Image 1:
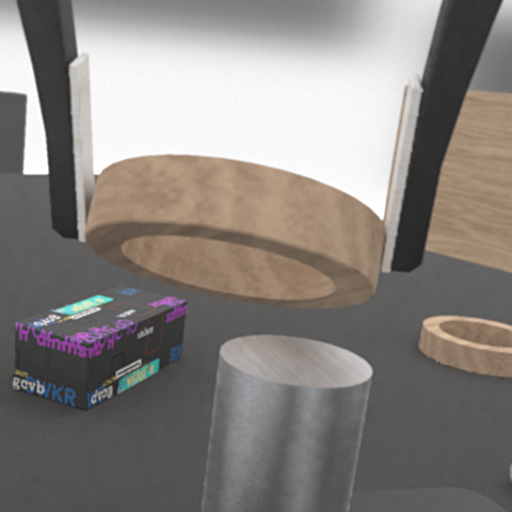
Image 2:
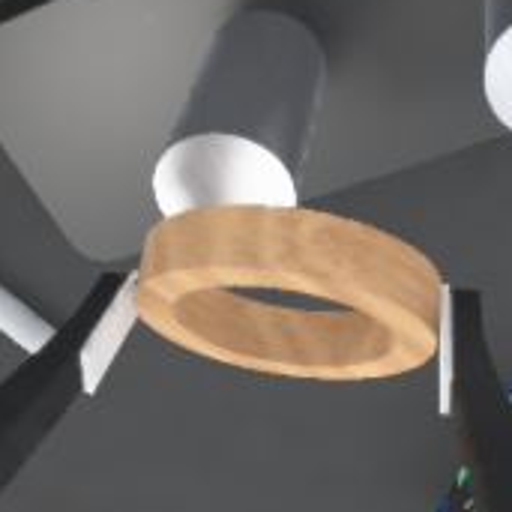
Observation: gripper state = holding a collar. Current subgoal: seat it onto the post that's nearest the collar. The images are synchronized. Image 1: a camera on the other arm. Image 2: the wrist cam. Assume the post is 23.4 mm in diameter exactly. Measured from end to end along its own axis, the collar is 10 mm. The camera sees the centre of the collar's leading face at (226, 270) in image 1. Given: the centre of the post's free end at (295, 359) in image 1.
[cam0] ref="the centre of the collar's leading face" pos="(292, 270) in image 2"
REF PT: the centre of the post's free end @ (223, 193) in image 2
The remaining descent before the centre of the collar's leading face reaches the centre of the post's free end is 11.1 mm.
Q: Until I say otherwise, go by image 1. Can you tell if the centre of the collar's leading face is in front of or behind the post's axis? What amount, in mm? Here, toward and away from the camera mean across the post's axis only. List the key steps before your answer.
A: Image 1: leading end at (226, 270), post at (295, 359)
Image 2: leading end at (292, 270), post at (223, 193)
Let g be the gap along the axis, d the offset away from image 1's camera, and s the offset to the right in image 1
s ≈ -12.5 mm
In image 1 it looks 12.4 mm out along the axis: 0.95 g + 0.31 d + 0.02 s = 12.4
In image 2 it looks 8.2 mm out along the axis: 0.62 g + 0.73 d + 0.28 s = 8.2
Solving: g = 11.2 mm, d = 6.5 mm
=> 6.5 mm behind

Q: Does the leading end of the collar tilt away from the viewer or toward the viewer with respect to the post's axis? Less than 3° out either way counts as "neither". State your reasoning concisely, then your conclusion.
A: If it were straight, the collar would be seen about 77° from end-on
It's seen about 103° from end-on
Its tail end leans 103 - 77 = 26° away from the viewer, so its leading end points toward the viewer
=> Toward

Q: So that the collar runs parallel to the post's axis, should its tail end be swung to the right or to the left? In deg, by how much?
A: 3° left

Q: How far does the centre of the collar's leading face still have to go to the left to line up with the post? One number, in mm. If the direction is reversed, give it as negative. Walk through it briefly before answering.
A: Leading end at (226, 270), post at (295, 359)
Gap along the axis ≈ 11.1 mm
Pushed straight on, it lands at (218, 336)
Its miss has a component of 78.7 px to the left
Scale that way ≈ 6.31 px/mm
Offset = 78.7 / 6.31 = 12.5 mm
=> -12.5
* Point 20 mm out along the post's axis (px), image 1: (313, 232)
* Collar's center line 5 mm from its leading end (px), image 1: (232, 240)
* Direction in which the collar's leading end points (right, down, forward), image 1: [-0.20, 0.96, -0.17]
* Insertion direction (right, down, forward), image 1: [-0.09, 0.96, 0.27]
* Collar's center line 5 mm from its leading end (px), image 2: (287, 300)
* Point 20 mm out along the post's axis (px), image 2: (198, 273)
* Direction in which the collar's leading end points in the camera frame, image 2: [0.10, -0.82, 0.56]
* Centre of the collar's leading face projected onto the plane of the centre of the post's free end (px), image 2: (302, 227)
